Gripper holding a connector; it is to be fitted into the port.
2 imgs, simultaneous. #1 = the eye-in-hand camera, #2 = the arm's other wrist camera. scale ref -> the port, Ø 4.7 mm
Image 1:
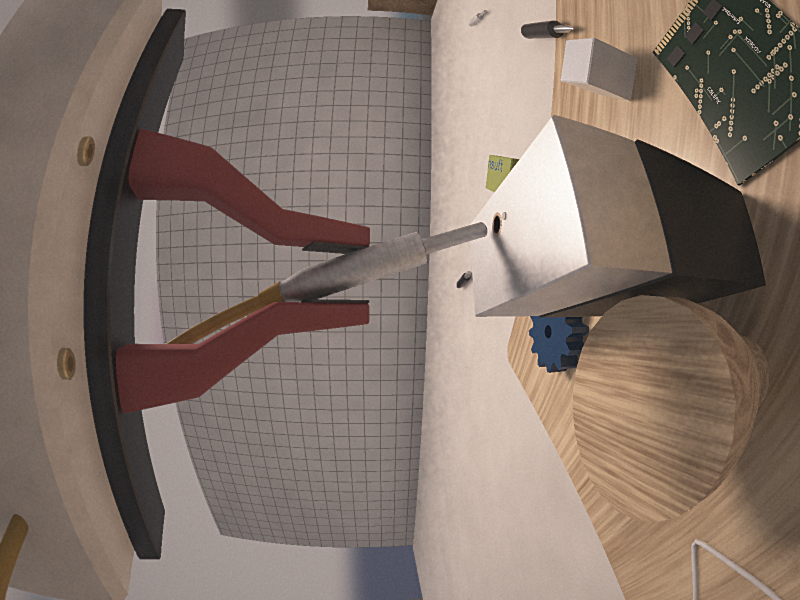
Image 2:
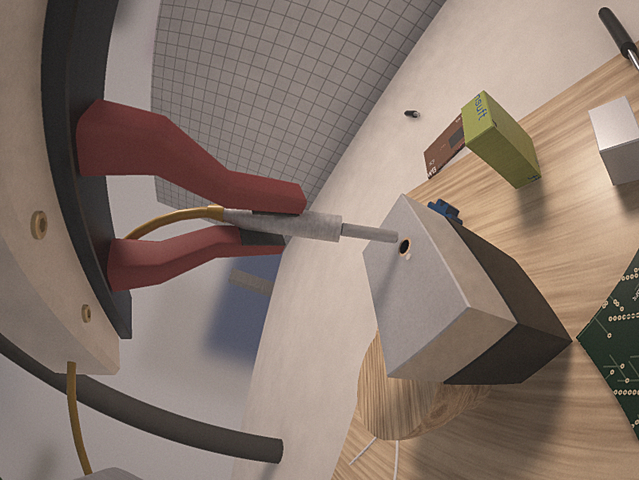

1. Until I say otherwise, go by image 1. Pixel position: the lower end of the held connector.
(485, 228)
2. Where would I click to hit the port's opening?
(496, 224)
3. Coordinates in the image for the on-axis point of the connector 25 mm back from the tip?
(394, 256)
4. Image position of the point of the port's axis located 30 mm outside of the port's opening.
(377, 218)
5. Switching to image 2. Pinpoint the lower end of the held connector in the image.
(397, 237)
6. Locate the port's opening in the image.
(404, 246)
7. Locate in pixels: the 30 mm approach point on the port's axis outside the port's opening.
(313, 208)
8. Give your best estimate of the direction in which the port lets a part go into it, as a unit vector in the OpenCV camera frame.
[0.91, 0.35, 0.24]
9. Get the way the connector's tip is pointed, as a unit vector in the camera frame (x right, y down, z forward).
[0.99, 0.14, 0.00]
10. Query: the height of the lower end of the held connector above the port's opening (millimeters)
1.9
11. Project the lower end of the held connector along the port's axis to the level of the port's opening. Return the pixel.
(401, 239)
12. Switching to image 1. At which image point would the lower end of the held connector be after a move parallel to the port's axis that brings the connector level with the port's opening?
(491, 229)
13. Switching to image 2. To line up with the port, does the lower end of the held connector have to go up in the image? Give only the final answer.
No
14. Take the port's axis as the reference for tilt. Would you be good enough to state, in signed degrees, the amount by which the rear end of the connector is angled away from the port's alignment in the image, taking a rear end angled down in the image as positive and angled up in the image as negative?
+14°
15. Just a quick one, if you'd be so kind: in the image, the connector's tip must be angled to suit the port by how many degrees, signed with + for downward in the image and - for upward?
+14°
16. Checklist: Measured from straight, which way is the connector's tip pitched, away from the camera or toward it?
The tip is pitched 12° toward the camera.
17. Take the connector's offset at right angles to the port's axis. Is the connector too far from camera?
Yes
